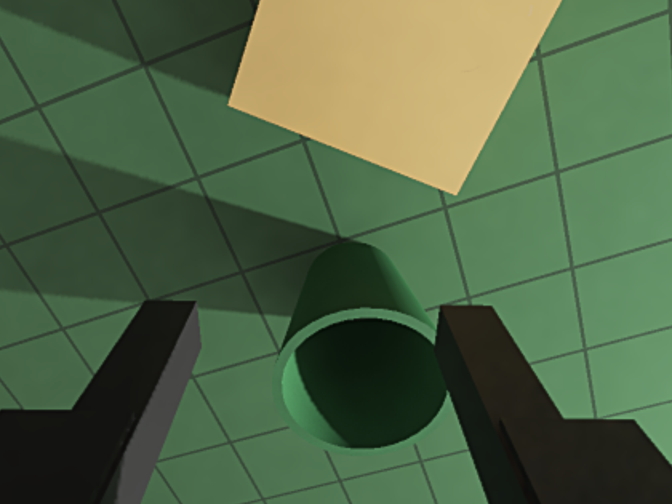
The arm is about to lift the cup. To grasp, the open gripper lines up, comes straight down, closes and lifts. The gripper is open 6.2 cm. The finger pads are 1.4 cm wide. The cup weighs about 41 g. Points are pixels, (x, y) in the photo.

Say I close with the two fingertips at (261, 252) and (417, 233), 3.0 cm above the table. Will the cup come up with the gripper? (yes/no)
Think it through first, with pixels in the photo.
Way in: clear.
The fingers overlap it by 4.2 cm from their tips.
They meet a corner or a slope.
That's too steep for friction to hold.
Answer: no
